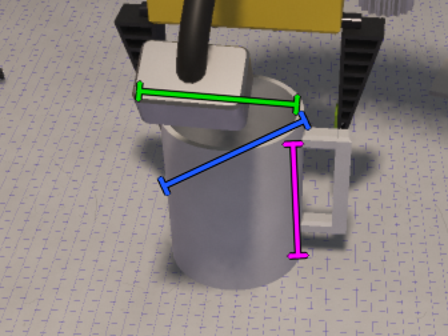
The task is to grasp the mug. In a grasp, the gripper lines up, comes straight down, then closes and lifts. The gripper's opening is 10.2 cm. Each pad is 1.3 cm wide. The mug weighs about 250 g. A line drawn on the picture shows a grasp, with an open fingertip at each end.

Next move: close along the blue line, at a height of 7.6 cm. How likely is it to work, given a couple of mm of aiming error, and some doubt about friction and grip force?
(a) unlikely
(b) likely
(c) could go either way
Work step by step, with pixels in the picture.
Open fingertips: (164, 186) and (304, 120)
Way in: clear.
The fingers overlap it by 2.5 cm from their tips.
Width at the pads: 8.0 cm
Once gripped, the pads press on it head-on.
Weight: about 250 g
Center of mass: (245, 191), 0.4 cm horizontally from the middle of where it's gripped
The pads can hold that.
Answer: b
